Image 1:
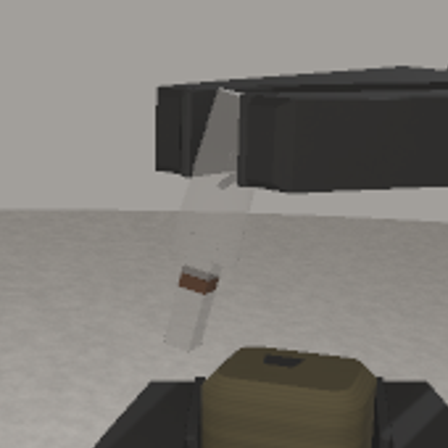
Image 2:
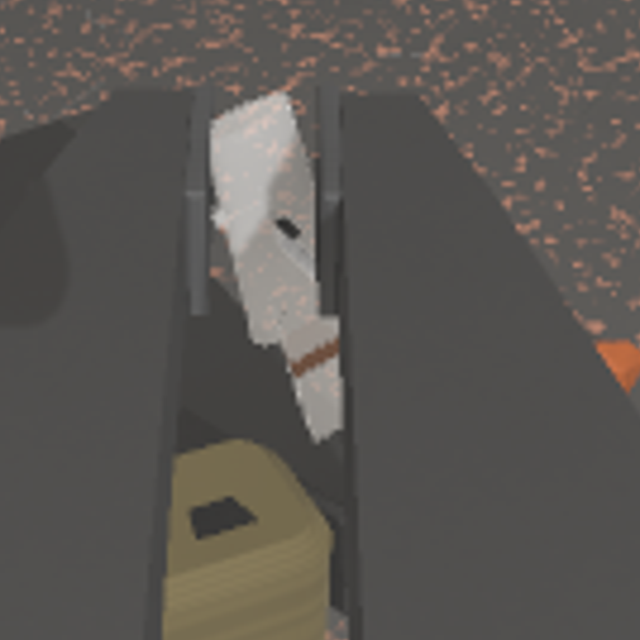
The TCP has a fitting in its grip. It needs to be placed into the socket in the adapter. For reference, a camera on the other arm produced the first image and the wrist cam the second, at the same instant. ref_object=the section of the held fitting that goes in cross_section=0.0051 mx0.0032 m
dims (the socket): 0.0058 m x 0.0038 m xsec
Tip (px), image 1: (179,343)
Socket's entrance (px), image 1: (281,361)
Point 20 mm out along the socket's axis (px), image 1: (288,214)
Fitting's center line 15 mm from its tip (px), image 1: (207,238)
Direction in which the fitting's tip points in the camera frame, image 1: [-0.29, 0.85, 0.45]
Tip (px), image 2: (330,419)
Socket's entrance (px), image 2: (218,516)
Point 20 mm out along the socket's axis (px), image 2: (216,329)
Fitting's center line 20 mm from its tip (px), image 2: (282,251)
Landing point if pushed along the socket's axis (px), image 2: (329,440)
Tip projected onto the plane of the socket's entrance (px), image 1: (179,361)
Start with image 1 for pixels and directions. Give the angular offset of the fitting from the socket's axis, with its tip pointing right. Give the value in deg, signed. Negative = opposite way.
-13
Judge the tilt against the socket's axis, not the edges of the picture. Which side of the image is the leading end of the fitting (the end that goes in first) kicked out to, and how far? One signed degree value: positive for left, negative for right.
13°
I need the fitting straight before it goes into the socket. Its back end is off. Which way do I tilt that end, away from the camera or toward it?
Away from the camera.
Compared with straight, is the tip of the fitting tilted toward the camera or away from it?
The tip is tilted 5° away from the camera.
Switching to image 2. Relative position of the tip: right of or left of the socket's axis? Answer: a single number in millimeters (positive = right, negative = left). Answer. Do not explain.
9.5
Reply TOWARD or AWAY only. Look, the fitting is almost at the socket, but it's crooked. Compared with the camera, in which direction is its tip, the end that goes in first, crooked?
AWAY
